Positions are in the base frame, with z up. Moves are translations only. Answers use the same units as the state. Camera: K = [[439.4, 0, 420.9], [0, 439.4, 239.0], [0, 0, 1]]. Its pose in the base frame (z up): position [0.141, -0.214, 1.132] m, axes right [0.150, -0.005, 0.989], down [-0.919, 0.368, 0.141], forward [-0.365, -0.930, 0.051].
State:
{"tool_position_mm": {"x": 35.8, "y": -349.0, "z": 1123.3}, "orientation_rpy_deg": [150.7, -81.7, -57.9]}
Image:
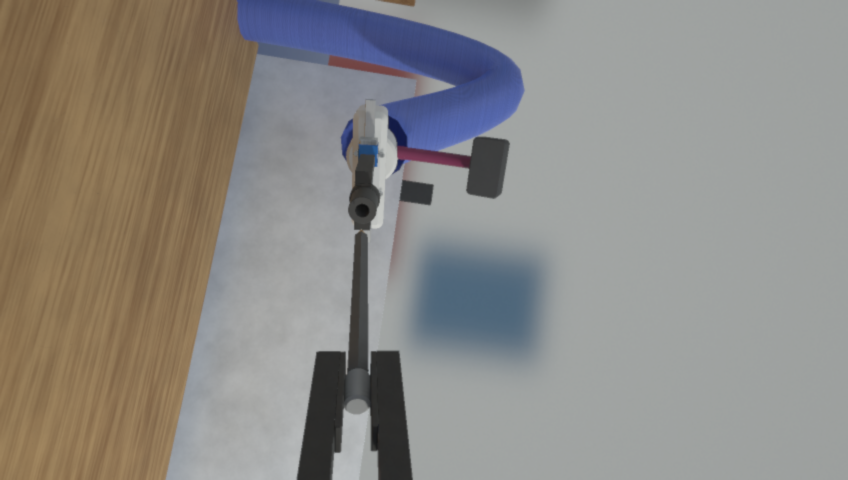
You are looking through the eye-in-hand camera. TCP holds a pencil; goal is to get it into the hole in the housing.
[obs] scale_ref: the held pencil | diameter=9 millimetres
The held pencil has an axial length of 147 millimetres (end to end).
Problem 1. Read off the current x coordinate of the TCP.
35.8 mm
